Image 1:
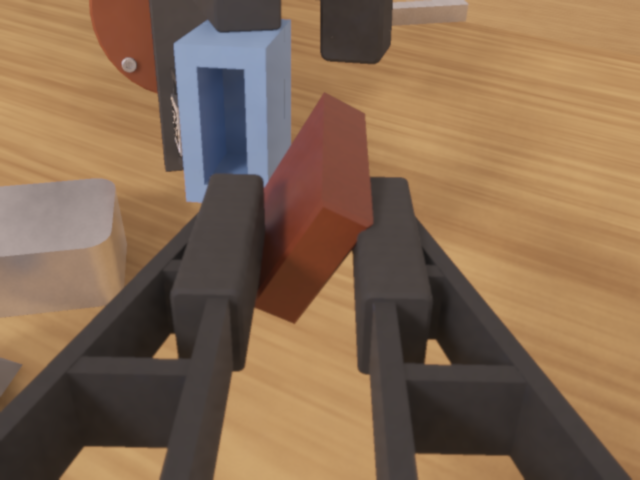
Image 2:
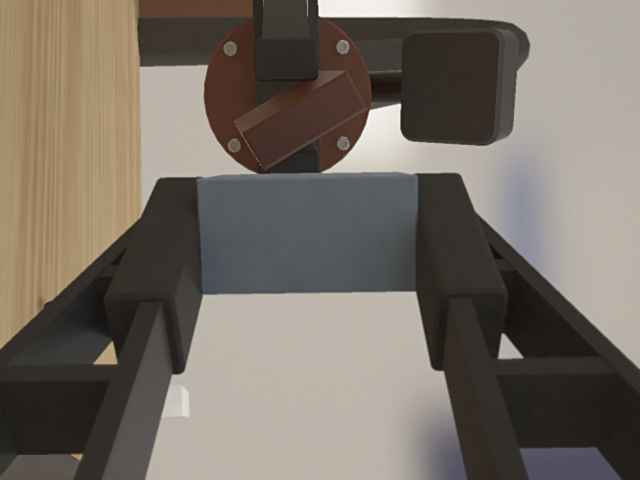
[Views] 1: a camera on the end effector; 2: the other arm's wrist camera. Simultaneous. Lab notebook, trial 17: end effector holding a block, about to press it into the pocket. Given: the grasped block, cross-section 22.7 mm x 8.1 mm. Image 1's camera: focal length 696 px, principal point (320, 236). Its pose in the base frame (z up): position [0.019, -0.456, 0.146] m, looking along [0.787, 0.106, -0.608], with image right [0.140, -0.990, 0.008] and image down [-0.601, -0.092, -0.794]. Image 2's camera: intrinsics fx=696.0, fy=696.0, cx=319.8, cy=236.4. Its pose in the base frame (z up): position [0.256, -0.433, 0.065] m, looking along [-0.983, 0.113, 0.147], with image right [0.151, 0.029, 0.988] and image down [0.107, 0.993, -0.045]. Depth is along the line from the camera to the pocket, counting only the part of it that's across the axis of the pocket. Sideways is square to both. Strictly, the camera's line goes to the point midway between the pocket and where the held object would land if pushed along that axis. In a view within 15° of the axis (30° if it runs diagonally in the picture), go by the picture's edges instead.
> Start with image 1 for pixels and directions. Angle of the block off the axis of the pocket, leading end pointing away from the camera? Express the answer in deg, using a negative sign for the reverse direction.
-5

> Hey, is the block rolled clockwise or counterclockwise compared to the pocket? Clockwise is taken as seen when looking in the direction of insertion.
clockwise

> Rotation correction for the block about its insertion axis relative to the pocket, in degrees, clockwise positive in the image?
-29

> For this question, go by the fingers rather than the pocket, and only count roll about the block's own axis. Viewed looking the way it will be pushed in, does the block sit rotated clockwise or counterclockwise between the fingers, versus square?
clockwise

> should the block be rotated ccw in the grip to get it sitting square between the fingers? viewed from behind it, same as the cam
yes

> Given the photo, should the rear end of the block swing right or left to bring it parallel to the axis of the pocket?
left
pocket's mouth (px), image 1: (223, 129)
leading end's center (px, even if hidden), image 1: (312, 150)
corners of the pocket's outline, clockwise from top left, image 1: (196, 66), (244, 69), (248, 188), (204, 184)
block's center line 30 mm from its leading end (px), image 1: (307, 258)
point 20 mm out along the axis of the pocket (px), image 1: (191, 170)
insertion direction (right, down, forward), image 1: [0.14, -0.47, 0.87]
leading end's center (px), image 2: (305, 121)
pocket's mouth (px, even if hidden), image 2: (311, 219)
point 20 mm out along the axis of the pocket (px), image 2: (313, 211)
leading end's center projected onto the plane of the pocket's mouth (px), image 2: (305, 119)
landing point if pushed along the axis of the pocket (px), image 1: (316, 139)
